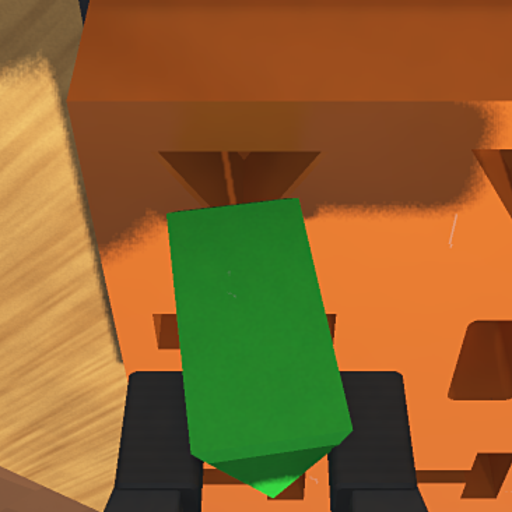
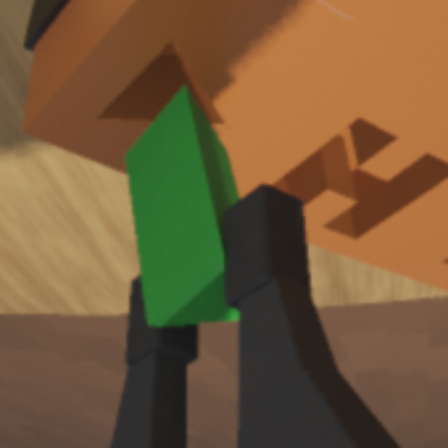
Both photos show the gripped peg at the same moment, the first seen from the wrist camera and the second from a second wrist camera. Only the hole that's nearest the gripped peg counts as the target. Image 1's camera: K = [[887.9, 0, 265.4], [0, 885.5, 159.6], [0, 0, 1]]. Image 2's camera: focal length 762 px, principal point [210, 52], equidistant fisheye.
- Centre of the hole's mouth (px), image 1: [240, 186]
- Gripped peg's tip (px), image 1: [232, 223]
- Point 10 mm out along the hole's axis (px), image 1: [239, 232]
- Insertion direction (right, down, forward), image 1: [0.00, -0.72, 0.69]
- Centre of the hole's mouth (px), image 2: [165, 99]
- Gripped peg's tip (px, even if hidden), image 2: [178, 127]
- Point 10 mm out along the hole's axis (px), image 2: [165, 137]
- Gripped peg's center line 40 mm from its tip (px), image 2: [213, 293]
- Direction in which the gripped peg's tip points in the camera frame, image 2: [-0.17, -0.61, 0.77]
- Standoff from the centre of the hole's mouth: 4.7 mm
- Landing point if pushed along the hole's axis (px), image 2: [178, 110]
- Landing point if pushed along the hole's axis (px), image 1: [233, 202]
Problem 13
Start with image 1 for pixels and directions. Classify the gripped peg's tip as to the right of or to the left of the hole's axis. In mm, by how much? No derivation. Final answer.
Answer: Left, 1.1 mm
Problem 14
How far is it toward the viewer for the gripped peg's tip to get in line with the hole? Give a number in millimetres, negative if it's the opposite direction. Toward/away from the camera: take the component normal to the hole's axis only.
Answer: 4.1
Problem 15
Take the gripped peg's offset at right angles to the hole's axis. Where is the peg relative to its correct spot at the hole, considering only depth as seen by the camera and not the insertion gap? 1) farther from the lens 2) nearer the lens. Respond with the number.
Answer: 1
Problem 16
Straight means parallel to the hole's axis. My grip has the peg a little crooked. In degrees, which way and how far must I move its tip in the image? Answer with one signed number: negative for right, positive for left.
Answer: -9°
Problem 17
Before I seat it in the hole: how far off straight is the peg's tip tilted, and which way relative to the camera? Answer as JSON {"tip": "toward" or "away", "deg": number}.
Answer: {"tip": "toward", "deg": 2}
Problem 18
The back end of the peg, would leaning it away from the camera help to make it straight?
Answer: No
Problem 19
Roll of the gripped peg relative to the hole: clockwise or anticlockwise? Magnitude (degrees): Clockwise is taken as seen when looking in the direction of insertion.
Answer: 0°
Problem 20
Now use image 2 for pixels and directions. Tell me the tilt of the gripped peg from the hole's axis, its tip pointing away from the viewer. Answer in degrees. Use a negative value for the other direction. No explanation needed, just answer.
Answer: 6
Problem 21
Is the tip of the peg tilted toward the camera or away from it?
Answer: away
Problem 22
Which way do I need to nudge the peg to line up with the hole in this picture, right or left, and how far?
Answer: Left, 2.6 mm
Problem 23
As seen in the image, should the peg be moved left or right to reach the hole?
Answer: Left
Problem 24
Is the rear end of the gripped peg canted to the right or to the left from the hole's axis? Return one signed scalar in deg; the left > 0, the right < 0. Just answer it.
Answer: -7
